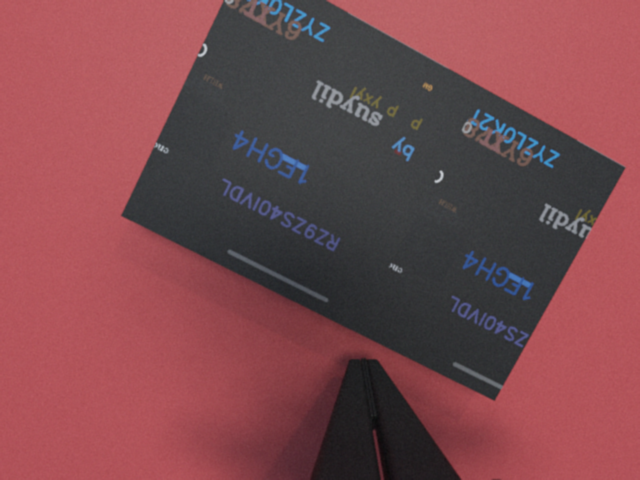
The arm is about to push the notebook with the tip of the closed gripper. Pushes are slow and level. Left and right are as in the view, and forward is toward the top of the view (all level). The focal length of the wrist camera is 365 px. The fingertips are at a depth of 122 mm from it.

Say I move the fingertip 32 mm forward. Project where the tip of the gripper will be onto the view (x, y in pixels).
[364, 271]

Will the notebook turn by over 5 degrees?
No.

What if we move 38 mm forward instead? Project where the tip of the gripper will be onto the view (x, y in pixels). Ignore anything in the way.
[363, 252]
